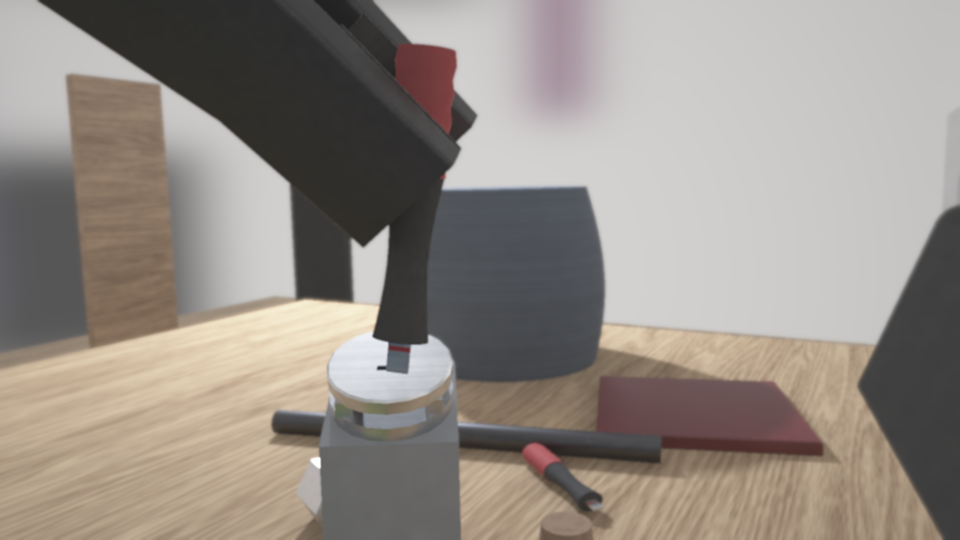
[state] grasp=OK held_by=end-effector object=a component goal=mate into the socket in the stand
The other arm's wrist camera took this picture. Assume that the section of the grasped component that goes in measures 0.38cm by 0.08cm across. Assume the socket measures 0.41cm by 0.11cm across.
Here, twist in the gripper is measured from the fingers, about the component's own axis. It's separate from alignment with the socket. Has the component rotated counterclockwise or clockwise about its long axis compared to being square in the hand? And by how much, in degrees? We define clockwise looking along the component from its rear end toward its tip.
clockwise, 1°
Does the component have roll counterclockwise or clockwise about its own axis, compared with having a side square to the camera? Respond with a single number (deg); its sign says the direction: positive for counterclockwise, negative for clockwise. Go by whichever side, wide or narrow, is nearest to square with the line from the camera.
-11
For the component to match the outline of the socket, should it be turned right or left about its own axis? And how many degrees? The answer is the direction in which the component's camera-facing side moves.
right, 10°
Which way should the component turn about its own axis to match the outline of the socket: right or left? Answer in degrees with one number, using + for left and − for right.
-10
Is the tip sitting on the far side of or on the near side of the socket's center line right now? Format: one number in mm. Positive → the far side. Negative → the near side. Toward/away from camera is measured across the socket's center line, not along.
-5
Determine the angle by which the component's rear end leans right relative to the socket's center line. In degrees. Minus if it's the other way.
+9
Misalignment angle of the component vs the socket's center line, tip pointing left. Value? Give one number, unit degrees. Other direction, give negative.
+9
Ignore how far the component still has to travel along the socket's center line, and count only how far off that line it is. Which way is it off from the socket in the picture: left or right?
Right
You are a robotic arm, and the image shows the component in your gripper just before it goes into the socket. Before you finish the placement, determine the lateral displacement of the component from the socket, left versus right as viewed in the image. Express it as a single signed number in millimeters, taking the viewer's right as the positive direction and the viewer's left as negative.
+1 mm
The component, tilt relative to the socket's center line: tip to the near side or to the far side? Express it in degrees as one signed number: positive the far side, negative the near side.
-19
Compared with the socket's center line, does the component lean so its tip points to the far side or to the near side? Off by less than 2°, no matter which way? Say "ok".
near side
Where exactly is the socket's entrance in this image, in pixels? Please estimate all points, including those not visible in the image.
(389, 367)
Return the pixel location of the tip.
(397, 372)
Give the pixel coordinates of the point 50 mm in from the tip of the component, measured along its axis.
(425, 68)
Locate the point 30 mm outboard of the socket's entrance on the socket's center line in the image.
(378, 209)
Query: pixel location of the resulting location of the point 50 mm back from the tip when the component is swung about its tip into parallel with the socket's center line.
(378, 69)
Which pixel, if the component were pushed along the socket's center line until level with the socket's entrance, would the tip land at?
(398, 385)
